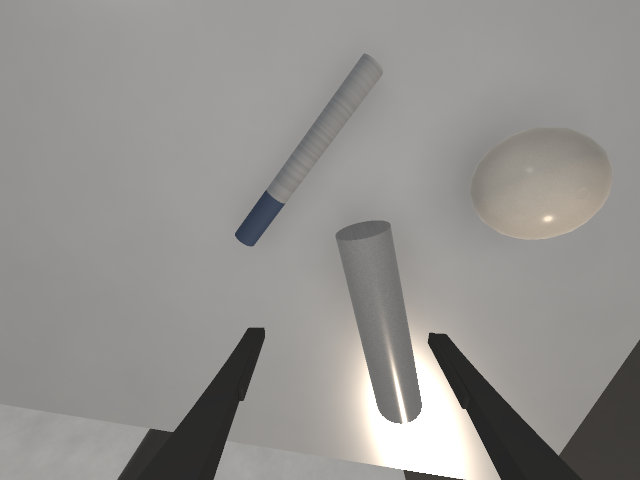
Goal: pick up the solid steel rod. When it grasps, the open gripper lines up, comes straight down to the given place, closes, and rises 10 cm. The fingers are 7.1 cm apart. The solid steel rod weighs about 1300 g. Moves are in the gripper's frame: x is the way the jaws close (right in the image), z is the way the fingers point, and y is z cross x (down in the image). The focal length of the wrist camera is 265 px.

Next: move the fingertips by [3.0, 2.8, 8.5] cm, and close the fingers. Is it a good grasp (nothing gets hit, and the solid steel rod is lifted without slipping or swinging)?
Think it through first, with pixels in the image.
Open fingertips: [330, 293] and [422, 295]
Their height above the table: 0.9 cm
Way in: clear.
The fingers overlap it by 2.8 cm from their tips.
Width at the pads: 3.9 cm
Once gripped, the pads press on it about 15° from head-on.
Weight: about 1300 g
Center of mass: [382, 325], 2.2 cm horizontally from the middle of where it's gripped
That's more twist than the pads can resist.
Answer: No.

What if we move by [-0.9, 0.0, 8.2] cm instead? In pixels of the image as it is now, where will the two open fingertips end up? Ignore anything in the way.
[277, 259] and [374, 262]

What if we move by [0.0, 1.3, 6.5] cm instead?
[287, 287] and [391, 290]

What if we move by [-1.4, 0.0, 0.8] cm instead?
[238, 320] and [390, 325]

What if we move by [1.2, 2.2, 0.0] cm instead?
[292, 371] and [446, 377]

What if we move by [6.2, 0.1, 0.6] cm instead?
[403, 330] and [561, 334]

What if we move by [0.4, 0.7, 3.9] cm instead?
[287, 298] and [408, 302]

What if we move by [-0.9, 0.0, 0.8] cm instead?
[249, 319] and [401, 324]

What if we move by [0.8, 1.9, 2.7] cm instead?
[290, 330] and [419, 334]
